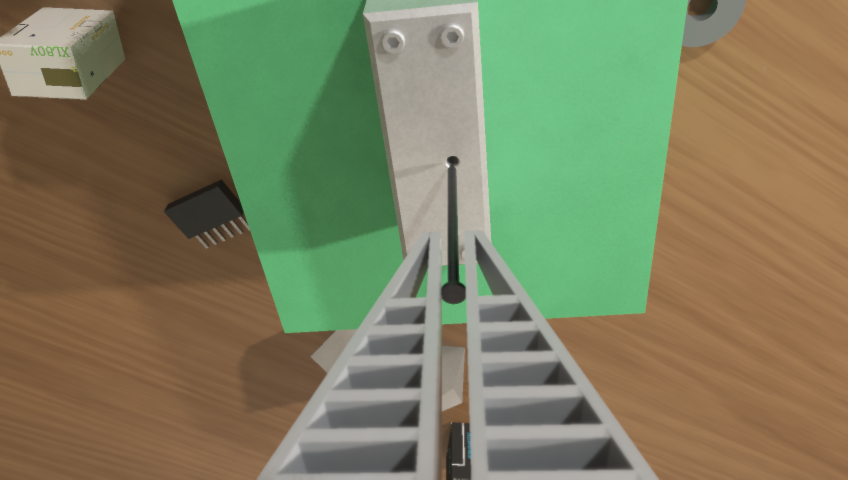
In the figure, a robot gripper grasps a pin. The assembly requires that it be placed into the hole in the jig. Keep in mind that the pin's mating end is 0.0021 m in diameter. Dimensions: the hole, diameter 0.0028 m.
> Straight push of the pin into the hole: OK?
Yes. It's lined up and straight, so push it straight in.

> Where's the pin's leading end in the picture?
[451, 163]

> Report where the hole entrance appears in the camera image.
[452, 161]

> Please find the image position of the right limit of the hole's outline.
[458, 161]

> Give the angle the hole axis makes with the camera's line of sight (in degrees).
31°

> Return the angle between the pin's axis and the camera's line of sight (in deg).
31°

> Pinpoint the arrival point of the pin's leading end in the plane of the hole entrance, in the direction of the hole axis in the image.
[451, 160]

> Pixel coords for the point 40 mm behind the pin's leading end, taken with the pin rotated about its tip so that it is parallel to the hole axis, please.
[453, 280]
